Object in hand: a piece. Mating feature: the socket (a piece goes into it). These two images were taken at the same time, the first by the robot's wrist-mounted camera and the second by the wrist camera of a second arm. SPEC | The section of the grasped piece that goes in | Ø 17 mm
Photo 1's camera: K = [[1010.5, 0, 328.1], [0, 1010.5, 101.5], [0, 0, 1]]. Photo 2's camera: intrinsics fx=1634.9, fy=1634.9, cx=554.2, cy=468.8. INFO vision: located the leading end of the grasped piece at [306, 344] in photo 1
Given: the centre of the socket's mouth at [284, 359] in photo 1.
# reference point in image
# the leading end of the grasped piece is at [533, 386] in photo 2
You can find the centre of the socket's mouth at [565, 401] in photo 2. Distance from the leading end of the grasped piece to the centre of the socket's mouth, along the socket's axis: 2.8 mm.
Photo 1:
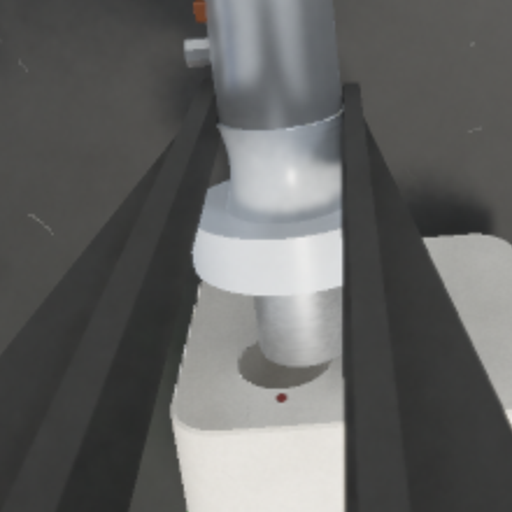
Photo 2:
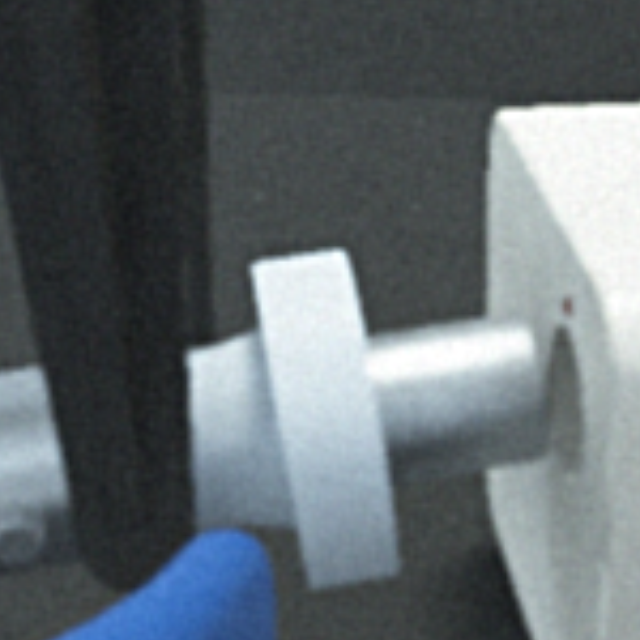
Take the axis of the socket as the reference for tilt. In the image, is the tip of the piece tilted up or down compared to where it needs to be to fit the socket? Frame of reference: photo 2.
up
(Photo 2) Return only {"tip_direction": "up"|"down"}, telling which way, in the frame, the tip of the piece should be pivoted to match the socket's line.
{"tip_direction": "down"}
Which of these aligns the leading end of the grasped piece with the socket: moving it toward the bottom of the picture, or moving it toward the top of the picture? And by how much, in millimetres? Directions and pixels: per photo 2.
Down, 1.9 mm
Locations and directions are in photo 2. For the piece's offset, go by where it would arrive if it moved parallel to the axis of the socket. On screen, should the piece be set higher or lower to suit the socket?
lower
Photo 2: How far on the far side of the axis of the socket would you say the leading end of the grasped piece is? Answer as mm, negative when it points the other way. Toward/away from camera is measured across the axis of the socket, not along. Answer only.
3.8
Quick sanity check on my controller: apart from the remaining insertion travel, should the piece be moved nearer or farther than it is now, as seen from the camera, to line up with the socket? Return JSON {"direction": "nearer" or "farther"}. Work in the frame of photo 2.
{"direction": "nearer"}
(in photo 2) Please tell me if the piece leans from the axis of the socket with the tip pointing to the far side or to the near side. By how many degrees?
Near side, 3 deg
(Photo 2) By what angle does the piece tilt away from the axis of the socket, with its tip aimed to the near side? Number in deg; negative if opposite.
3
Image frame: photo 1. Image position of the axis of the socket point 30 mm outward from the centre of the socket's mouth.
[266, 215]
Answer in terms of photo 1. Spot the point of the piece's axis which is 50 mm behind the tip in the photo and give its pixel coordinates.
[277, 82]
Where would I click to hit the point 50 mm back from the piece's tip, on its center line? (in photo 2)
[86, 460]
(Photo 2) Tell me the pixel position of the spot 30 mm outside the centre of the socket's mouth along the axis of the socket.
[295, 421]
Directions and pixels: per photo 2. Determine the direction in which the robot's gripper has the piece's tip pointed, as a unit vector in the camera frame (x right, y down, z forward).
[0.97, -0.17, 0.15]
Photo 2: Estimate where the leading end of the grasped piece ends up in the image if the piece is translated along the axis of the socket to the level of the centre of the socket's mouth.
[557, 384]
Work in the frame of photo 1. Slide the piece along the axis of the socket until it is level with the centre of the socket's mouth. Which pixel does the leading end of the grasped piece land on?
[307, 357]
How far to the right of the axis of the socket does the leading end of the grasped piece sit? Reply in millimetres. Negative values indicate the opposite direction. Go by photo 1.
4.3
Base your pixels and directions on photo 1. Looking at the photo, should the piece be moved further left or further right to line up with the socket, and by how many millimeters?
Further left, 4.3 mm
